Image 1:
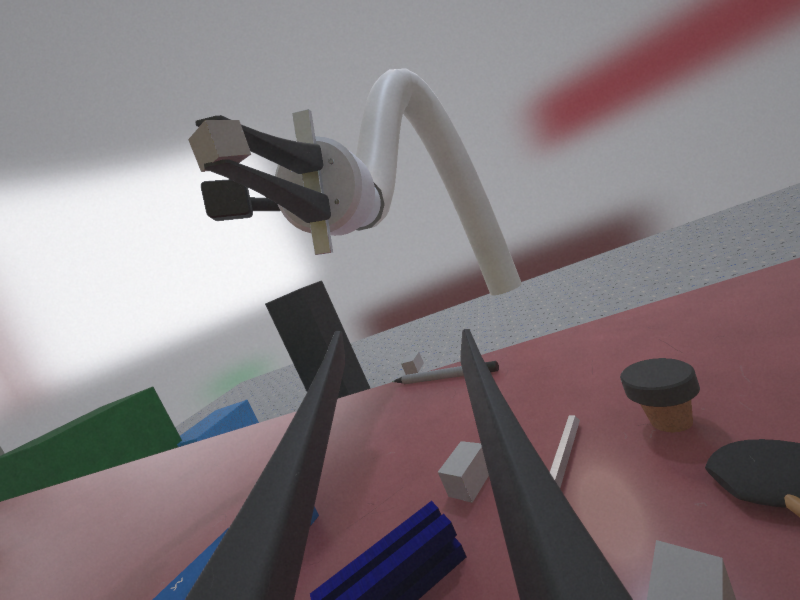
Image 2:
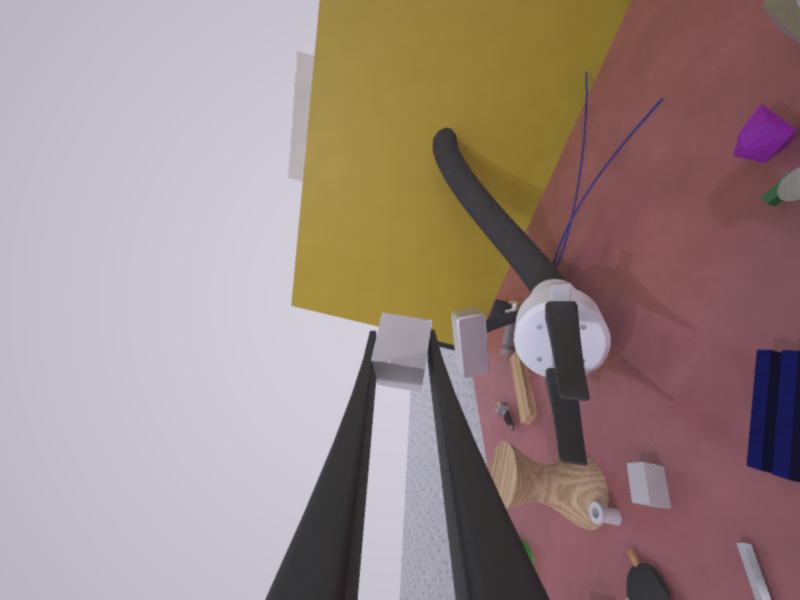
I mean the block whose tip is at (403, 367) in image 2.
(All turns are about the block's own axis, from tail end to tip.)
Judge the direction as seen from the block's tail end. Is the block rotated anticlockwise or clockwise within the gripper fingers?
clockwise
